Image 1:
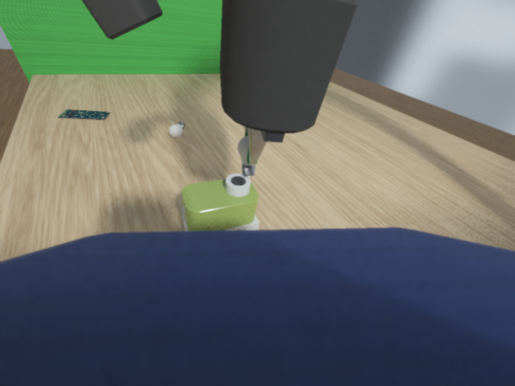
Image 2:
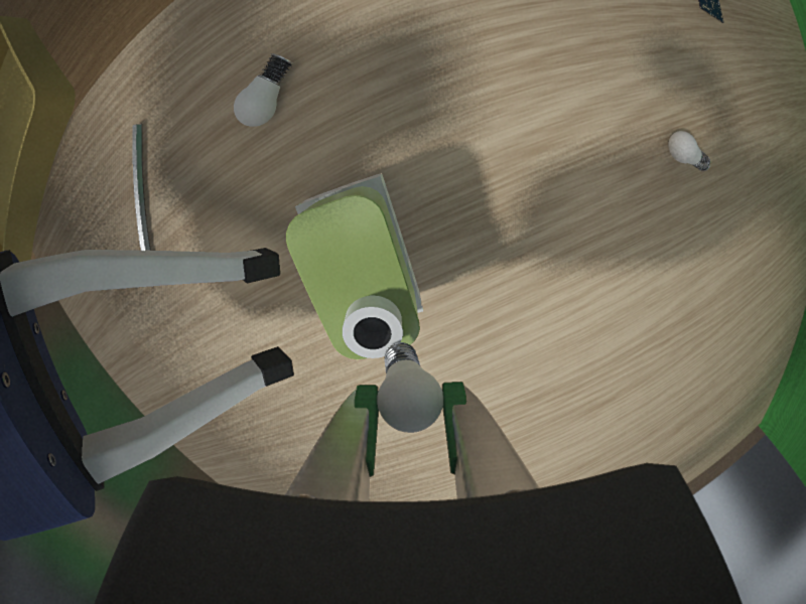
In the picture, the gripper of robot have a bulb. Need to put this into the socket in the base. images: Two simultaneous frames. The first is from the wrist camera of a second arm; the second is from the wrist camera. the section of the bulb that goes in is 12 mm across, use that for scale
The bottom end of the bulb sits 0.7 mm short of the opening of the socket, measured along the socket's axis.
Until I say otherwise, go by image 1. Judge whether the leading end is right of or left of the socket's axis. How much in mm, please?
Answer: 7.8 mm right

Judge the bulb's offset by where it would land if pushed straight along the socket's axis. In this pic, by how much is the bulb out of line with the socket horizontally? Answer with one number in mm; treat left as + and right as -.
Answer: -7.8 mm

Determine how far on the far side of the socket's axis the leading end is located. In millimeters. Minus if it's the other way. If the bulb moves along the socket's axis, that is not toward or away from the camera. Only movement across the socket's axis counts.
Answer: 10.5

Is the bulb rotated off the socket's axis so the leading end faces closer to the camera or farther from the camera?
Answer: Closer
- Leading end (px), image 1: (248, 173)
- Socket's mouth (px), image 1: (238, 180)
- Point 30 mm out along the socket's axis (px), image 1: (241, 149)
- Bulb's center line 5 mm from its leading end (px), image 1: (248, 168)
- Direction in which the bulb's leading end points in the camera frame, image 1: [-0.07, 0.81, 0.59]
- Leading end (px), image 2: (400, 355)
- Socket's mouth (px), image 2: (372, 333)
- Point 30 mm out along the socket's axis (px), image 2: (367, 392)
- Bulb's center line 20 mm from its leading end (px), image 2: (408, 390)
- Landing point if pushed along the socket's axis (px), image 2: (400, 354)
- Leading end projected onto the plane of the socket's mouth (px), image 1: (248, 174)

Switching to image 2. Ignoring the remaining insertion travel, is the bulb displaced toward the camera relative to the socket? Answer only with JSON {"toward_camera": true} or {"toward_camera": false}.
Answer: {"toward_camera": false}

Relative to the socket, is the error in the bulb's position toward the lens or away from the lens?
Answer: Away from the lens
